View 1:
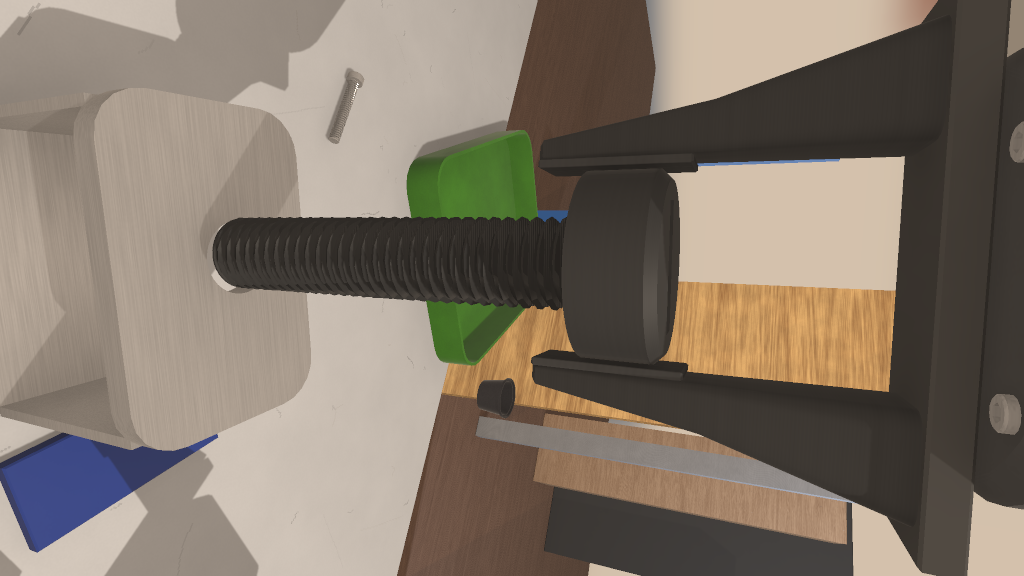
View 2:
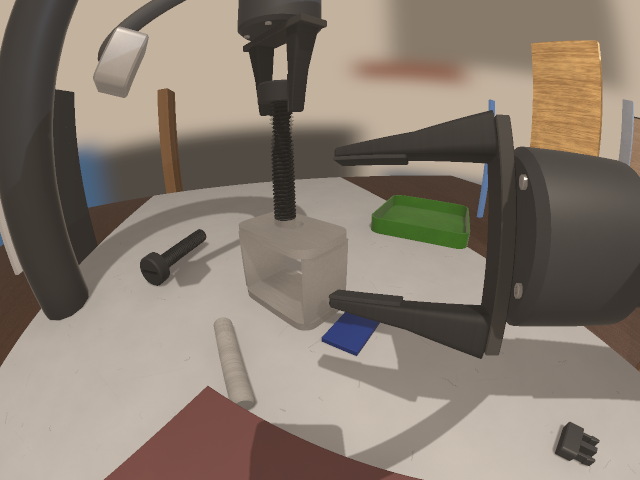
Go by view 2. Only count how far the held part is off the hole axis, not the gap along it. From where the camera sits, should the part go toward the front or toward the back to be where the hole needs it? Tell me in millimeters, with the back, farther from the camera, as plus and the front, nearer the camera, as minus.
+2.2 mm

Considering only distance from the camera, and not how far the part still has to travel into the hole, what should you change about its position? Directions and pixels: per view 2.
Move it farther from the camera

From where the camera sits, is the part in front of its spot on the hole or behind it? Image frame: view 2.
in front

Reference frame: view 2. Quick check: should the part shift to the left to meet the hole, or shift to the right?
It should shift to the right.

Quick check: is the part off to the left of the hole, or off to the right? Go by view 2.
It's off to the left.
